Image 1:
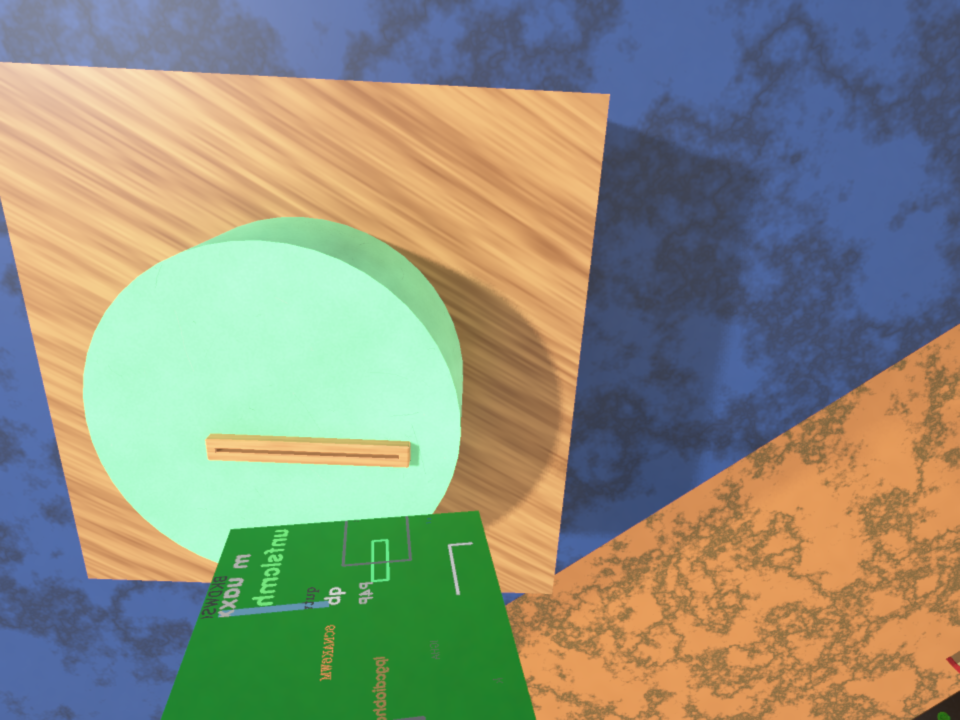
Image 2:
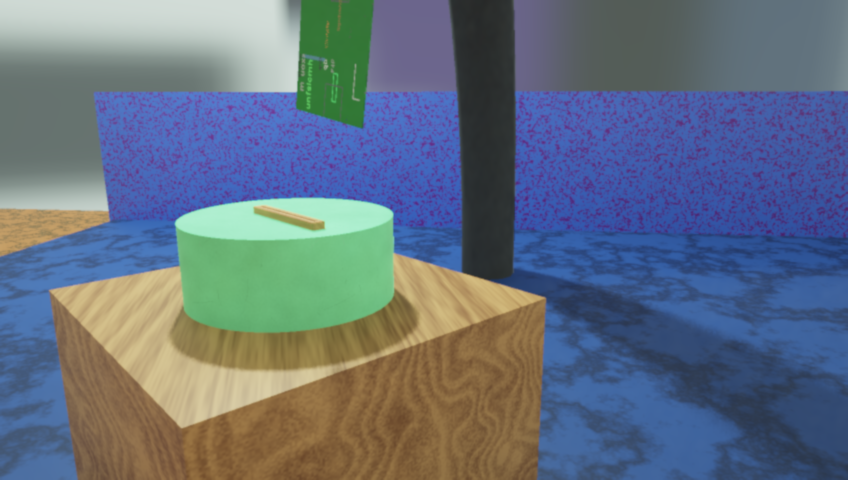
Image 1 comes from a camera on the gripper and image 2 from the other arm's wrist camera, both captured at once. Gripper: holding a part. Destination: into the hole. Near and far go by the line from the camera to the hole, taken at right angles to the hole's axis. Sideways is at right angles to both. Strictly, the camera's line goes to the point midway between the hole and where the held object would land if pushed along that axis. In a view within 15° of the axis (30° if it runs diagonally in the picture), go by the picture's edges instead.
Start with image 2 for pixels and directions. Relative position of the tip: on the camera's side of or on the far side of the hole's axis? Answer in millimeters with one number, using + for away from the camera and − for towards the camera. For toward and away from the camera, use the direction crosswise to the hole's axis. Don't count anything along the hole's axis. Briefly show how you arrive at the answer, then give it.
Image 2: tip at (327, 118), hole at (286, 213)
Image 1: tip at (358, 520), hole at (307, 454)
Let g be the gap along the axis, d the offset away from image 2's camera, and s the offset to the right in image 2
s ≈ 21.8 mm
In image 2 it looks 44.3 mm out along the axis: 0.98 g + 0.18 d - 0.01 s = 44.3
In image 1 it looks 16.3 mm across the axis (right is positive): -1.0 d + 0.1 s = 16.3
Solving: g = 48.0 mm, d = -14.1 mm
So: -14.1

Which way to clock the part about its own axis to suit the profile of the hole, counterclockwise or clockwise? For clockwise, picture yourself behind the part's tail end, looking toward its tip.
clockwise

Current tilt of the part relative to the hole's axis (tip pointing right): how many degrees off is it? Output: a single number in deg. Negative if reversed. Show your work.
Tip at (327, 118)
50 mm back along its center line: (334, 7)
If it were straight, that would be at (323, 7)
The difference has a component of 10.9 px right
At about 2.22 px/mm, that's 10.9 / 2.22 = 4.9 mm
Its tail end leans asin(4.9 / 50) = 6° that way, so its tip points left
So: -6

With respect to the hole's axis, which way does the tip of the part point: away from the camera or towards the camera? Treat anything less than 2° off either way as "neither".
away
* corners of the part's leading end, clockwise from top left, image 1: (237, 527), (472, 510), (472, 513), (237, 531)
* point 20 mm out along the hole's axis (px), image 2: (284, 174)
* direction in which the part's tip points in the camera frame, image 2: [-0.12, 0.94, 0.32]
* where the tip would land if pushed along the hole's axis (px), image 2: (331, 216)
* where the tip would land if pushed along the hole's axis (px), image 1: (386, 423)

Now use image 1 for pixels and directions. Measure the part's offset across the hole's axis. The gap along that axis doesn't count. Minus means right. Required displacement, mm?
18.0 mm

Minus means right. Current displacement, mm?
-18.0 mm
